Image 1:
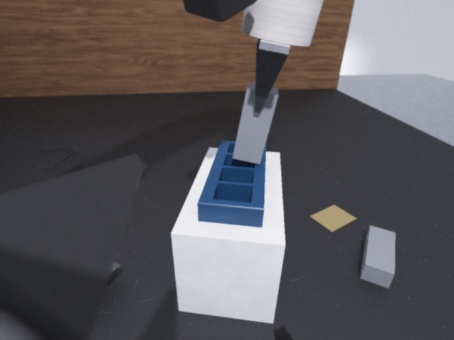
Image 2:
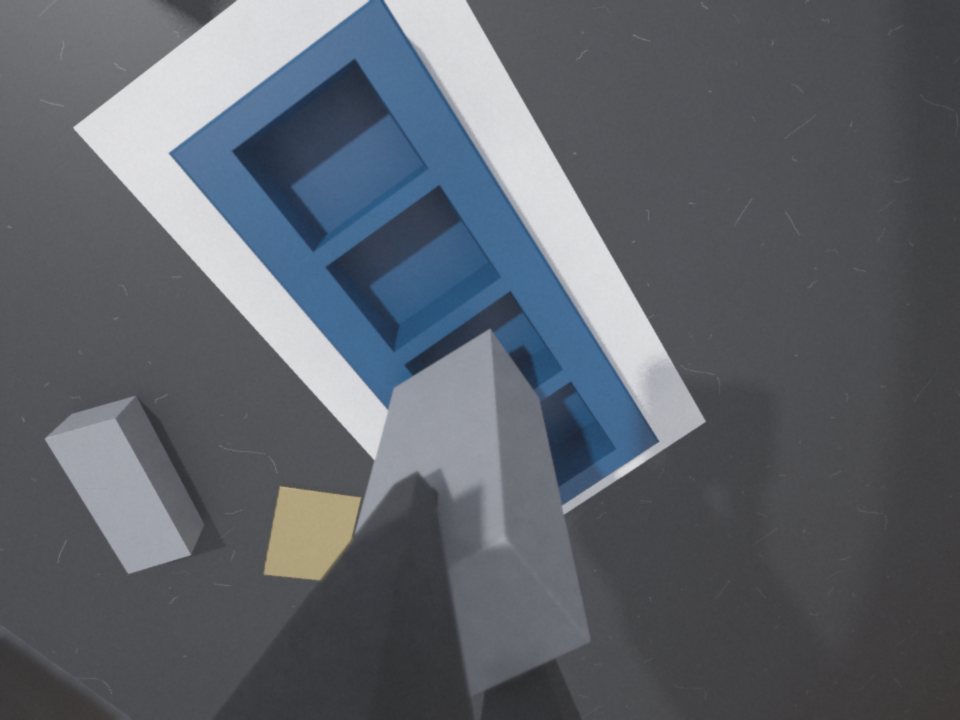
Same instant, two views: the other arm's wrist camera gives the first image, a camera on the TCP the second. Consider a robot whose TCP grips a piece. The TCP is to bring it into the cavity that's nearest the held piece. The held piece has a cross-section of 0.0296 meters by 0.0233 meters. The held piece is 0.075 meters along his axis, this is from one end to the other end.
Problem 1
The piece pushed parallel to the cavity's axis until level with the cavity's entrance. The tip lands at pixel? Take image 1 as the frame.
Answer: (246, 161)
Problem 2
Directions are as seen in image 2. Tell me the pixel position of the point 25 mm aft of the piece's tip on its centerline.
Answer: (465, 445)
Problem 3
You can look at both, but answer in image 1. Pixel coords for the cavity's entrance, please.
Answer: (239, 160)
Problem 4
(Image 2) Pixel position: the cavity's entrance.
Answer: (485, 367)
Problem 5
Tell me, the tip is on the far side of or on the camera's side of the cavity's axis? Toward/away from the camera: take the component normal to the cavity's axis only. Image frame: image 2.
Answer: far side
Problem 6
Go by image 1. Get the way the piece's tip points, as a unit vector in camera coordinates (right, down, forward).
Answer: [-0.17, 0.83, 0.53]
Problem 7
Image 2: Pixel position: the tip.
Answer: (466, 392)
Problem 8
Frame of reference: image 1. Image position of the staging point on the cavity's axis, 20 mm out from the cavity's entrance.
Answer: (240, 144)
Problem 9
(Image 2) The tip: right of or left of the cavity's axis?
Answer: left
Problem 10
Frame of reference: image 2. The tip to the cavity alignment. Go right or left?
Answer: right
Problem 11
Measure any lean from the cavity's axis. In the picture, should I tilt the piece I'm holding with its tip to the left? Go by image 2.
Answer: Yes
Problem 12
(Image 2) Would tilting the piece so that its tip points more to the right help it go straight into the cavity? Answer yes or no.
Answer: no
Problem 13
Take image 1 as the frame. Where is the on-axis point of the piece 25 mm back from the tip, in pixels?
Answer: (251, 135)
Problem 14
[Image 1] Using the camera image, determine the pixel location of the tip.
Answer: (246, 156)
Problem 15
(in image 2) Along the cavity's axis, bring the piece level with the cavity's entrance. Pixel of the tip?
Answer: (463, 383)
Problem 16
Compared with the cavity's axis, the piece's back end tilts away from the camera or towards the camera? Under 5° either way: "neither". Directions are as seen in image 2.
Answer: neither
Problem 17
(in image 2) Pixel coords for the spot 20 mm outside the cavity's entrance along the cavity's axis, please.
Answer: (499, 398)
